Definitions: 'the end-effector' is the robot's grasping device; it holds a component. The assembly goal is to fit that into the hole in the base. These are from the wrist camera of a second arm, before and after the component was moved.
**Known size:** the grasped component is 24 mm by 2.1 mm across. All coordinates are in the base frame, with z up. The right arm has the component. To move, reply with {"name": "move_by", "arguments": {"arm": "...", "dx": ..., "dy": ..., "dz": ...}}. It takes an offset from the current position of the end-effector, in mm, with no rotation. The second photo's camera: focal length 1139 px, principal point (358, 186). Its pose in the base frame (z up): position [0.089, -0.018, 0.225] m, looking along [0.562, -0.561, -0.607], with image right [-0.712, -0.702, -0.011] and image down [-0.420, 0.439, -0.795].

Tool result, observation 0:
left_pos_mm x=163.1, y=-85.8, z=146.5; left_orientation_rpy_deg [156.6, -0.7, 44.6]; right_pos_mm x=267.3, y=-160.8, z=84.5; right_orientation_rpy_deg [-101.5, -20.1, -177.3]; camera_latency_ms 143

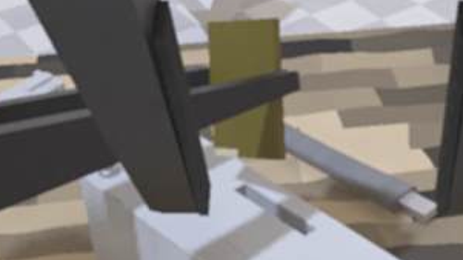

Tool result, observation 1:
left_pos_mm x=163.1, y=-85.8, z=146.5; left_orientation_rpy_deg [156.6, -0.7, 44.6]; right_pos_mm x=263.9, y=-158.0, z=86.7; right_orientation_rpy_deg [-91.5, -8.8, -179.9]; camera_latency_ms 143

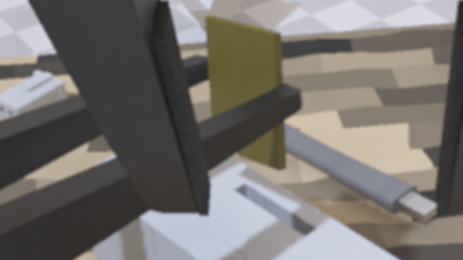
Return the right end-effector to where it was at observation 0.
{"name": "move_by", "arguments": {"arm": "right", "dx": 3.4, "dy": -2.8, "dz": -2.2}}
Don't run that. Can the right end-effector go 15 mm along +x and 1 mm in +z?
{"name": "move_by", "arguments": {"arm": "right", "dx": 15.0, "dy": 0.0, "dz": 1.0}}
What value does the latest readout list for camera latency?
143 ms
